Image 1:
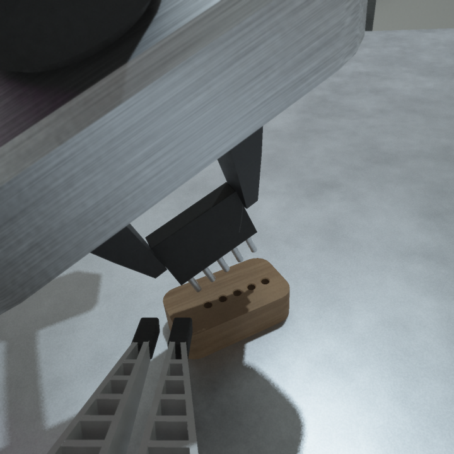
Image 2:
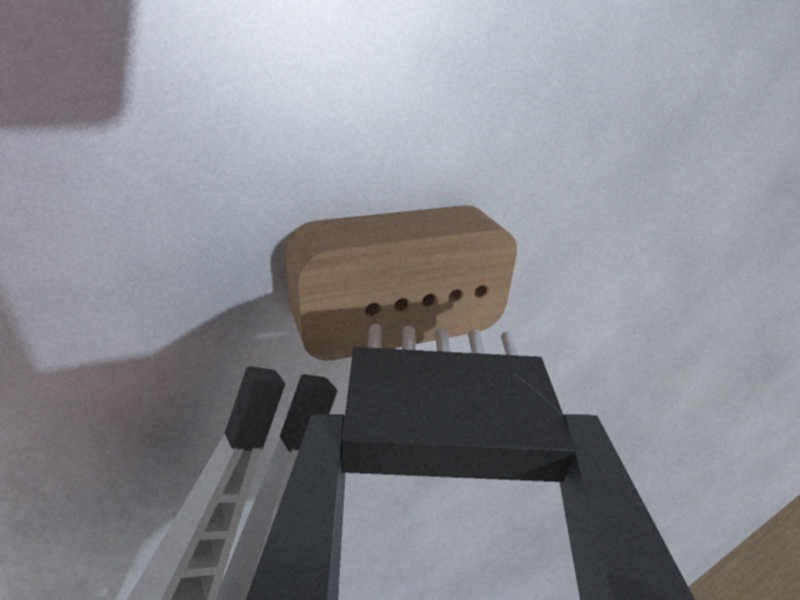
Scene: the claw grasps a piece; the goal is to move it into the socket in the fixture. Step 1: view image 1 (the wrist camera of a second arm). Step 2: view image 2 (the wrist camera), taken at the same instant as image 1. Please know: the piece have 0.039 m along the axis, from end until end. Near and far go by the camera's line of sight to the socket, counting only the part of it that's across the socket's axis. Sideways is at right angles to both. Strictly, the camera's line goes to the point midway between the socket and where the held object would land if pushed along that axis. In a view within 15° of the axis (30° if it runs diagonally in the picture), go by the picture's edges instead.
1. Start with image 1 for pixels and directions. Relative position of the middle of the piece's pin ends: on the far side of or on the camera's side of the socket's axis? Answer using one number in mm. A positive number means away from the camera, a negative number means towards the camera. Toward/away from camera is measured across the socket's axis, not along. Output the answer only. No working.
0

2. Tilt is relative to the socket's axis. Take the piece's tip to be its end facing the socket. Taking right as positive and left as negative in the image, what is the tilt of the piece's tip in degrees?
19°

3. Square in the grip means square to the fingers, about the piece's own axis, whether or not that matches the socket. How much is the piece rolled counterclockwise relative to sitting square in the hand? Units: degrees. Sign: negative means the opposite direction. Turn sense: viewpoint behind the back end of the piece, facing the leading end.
-4

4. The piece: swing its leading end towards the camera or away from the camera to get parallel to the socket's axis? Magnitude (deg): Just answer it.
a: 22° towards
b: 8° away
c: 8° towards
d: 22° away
c

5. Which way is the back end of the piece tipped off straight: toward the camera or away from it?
The back end is tipped toward the camera.

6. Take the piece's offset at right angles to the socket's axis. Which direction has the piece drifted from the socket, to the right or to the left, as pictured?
It has drifted to the left.
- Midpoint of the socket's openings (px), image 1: (237, 292)
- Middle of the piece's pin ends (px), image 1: (226, 269)
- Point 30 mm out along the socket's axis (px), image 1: (233, 244)
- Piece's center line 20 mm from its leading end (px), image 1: (209, 243)
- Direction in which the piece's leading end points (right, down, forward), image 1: [0.39, 0.65, 0.66]
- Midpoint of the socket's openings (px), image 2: (429, 301)
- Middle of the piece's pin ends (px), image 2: (441, 332)
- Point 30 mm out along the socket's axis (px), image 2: (482, 370)
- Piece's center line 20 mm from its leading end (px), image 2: (448, 389)
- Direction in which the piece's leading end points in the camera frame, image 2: [0.00, -0.55, 0.84]
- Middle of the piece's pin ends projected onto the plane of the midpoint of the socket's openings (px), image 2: (416, 298)
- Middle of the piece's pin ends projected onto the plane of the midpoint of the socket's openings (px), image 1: (229, 293)
